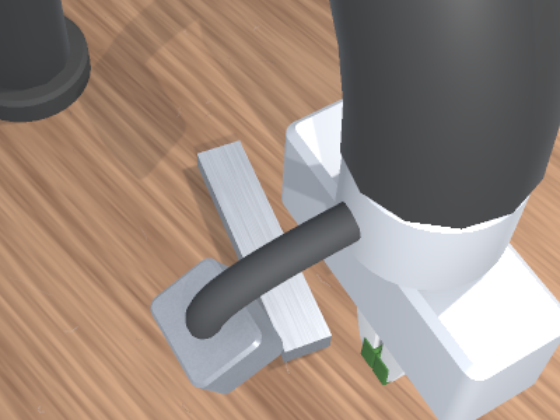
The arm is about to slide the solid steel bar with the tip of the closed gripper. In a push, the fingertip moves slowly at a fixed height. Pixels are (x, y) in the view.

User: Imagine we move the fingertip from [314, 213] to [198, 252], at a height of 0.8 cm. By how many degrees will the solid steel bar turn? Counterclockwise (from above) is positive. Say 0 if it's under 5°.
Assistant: 31
